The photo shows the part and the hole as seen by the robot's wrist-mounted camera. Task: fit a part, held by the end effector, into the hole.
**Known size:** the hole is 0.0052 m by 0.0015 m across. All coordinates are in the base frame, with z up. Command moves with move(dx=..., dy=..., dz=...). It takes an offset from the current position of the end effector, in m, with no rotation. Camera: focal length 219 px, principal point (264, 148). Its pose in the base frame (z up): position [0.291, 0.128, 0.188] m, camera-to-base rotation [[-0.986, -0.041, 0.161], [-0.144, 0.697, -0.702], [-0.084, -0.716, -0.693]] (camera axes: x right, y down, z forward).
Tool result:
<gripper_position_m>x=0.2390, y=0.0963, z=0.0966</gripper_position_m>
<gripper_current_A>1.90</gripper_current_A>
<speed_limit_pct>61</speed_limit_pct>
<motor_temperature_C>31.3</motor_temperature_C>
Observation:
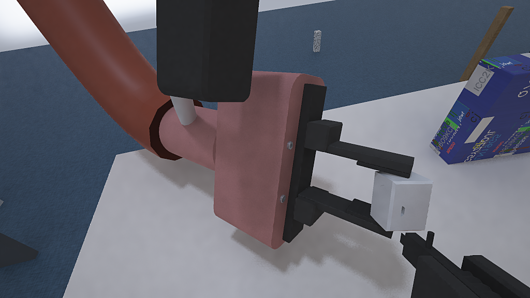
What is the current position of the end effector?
x=0.2390, y=0.0963, z=0.0966
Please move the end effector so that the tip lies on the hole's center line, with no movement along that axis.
move(dx=-0.0010, dy=-0.0063, dz=0.0094)
